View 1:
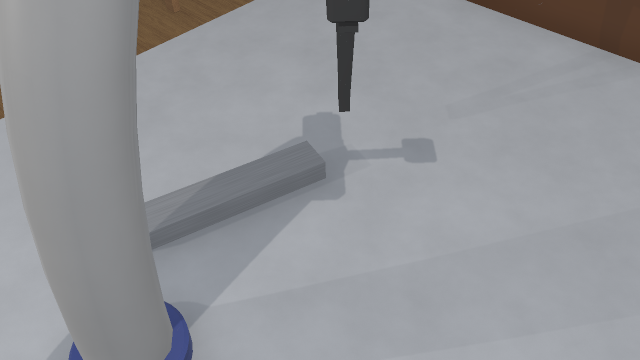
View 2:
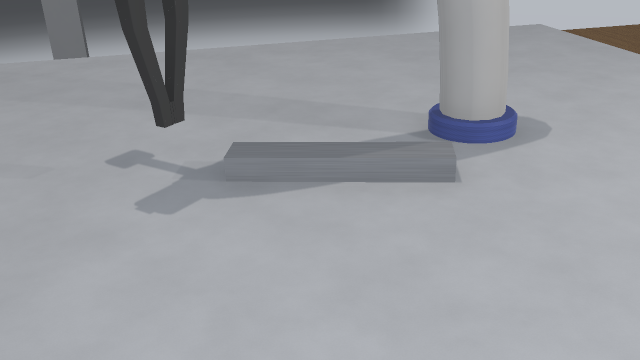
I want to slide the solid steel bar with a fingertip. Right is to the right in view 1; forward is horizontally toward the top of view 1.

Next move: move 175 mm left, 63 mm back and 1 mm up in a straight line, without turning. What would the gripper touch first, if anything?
Nothing
